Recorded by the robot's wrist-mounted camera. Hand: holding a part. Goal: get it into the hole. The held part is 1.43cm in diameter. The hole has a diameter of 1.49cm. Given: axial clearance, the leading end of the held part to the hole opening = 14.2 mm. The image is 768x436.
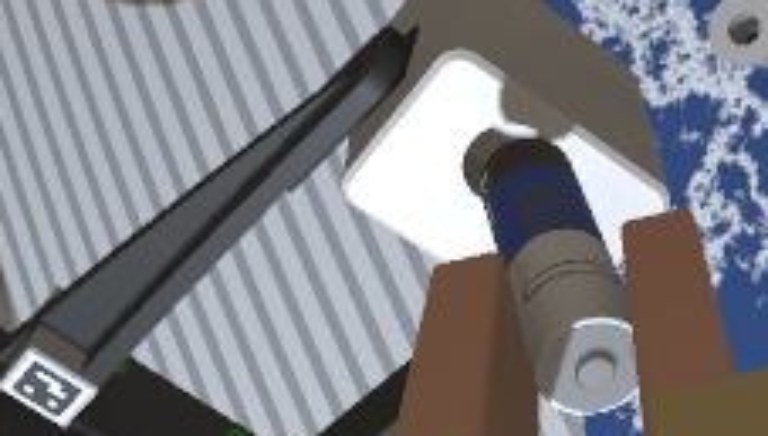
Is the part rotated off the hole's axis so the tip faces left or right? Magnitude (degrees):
left, 7°
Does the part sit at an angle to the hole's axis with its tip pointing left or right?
left
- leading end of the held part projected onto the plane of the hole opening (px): (521, 138)
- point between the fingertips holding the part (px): (579, 311)
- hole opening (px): (508, 165)
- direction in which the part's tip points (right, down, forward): [-0.21, -0.53, 0.82]
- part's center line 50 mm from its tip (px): (594, 368)
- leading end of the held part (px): (526, 179)
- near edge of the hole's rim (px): (504, 123)
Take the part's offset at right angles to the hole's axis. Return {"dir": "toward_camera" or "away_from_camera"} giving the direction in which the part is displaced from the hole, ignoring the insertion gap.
{"dir": "toward_camera"}
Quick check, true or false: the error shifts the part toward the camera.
True
